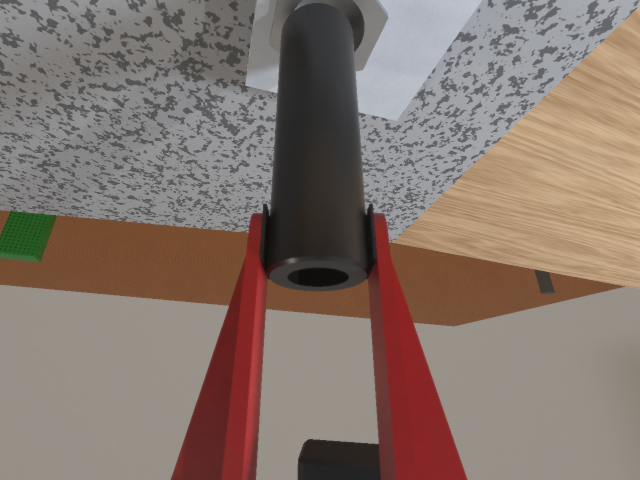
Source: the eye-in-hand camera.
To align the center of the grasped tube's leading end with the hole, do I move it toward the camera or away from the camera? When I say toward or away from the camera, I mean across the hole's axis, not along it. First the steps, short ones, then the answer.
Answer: Tip at [317, 40], hole at [326, 31]
Gap along the axis ≈ 9.4 mm
Pushed straight in, it lands at [317, 26]
Its miss has a component of 5.5 px toward the camera
Scale that way ≈ 2.1 px/mm
Offset = 5.5 / 2.1 = 2.6 mm
Final answer: away
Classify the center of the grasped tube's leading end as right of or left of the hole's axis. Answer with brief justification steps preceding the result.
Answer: Tip at [317, 40], hole at [326, 31]
Gap along the axis ≈ 9.4 mm
Pushed straight in, it lands at [317, 26]
Its miss has a component of 9.6 px left
Scale that way ≈ 2.16 px/mm
Offset = 9.6 / 2.16 = 4.4 mm
Final answer: left
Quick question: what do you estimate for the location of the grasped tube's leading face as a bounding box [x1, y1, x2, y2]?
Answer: [281, 3, 353, 71]
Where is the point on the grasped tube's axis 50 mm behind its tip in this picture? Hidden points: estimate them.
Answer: [317, 126]
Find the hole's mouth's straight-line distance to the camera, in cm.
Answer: 18.6 cm
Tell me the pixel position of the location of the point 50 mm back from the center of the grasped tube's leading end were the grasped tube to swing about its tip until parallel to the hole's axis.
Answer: [317, 126]
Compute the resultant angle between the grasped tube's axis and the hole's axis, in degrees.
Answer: 0°
